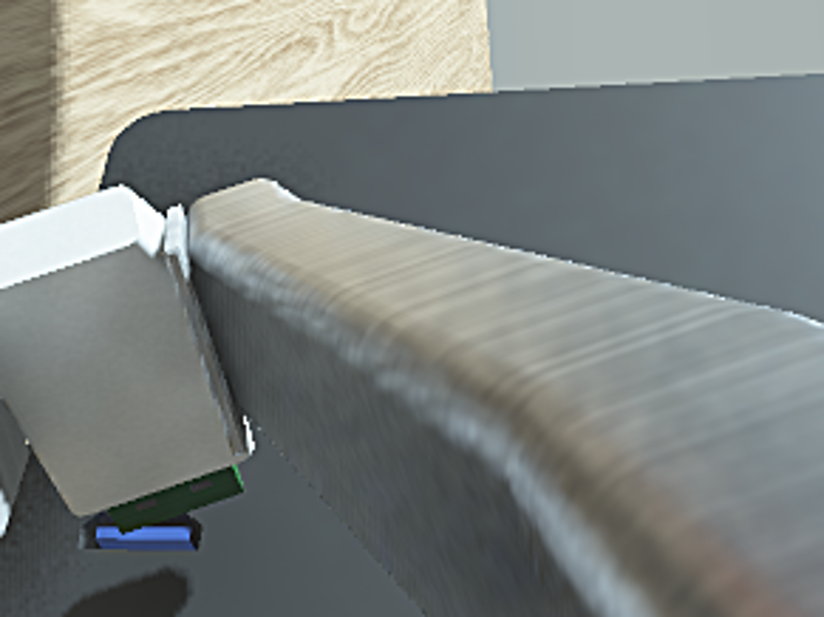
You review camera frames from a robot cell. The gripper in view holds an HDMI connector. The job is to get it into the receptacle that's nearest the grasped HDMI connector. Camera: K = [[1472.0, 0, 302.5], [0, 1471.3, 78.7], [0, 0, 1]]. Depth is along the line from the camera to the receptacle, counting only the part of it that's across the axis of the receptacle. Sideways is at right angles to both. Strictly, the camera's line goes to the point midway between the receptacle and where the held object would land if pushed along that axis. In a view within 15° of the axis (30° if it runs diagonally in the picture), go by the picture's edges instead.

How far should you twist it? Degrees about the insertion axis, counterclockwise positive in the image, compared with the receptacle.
-22

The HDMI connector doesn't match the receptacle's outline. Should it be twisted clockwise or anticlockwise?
clockwise

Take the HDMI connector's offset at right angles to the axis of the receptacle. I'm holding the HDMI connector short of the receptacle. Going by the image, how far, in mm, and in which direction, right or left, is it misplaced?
5.4 mm, right
